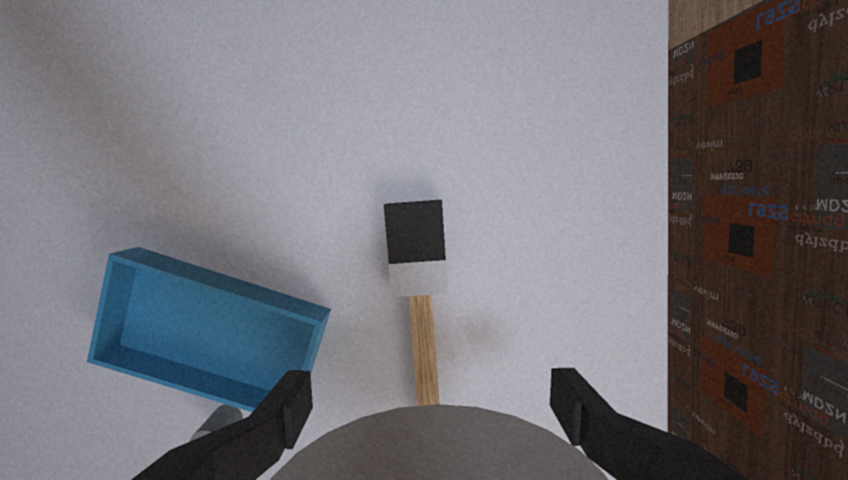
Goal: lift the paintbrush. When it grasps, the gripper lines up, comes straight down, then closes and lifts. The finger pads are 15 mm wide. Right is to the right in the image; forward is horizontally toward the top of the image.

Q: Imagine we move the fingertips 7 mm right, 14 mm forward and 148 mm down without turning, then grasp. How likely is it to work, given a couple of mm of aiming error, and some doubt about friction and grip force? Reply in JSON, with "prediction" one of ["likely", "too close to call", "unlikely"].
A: {"prediction": "likely"}

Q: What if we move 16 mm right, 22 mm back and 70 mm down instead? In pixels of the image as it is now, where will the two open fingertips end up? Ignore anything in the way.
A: (379, 353) and (532, 352)

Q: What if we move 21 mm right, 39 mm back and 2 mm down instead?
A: (372, 476) and (595, 474)

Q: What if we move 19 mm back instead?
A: (314, 434) and (546, 432)

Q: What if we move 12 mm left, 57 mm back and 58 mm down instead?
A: (328, 422) and (486, 420)
